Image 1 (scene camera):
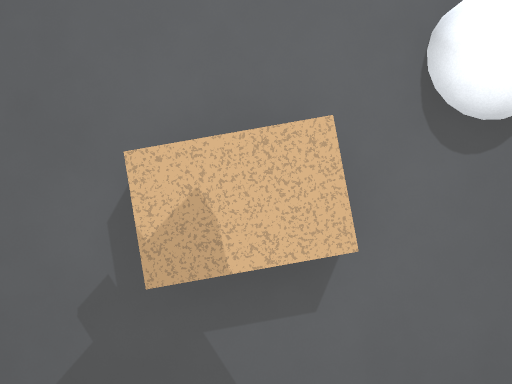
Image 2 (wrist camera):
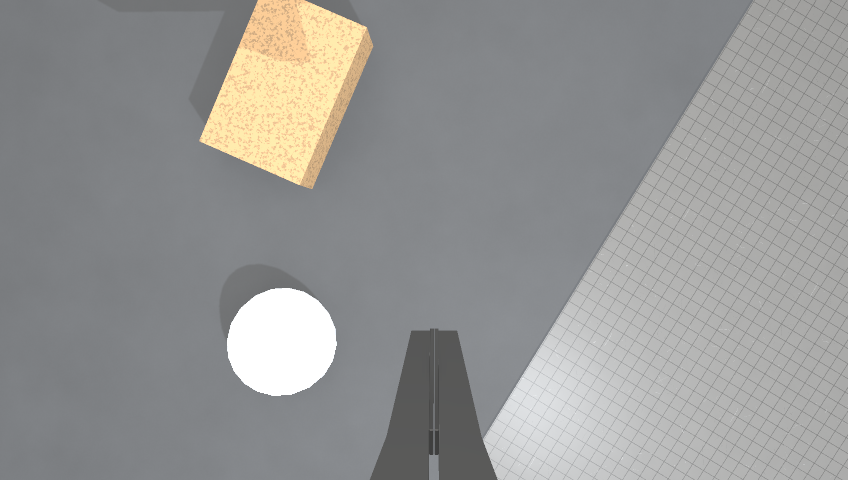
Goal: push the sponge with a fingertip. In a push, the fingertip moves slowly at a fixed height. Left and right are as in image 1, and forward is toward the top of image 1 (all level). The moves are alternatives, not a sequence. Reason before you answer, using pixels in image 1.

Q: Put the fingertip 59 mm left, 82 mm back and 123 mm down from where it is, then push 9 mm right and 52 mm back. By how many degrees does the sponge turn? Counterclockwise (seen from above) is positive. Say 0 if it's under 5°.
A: Center of mass: (241, 201)
Path: (221, 91) to (240, 200)
The line of the push goes through the center of mass.
That leaves almost no lever to turn it.
Answer: 0

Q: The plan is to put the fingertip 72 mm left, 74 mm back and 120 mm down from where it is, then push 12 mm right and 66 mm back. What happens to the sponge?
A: Center of mass: (241, 201)
Path: (193, 72) to (217, 213)
Looking along the push, its line passes 12 mm right of the center of mass.
Pushing on the right turns it counterclockwise.
Answer: It slides, and turns counterclockwise by about 20° (seen from above).
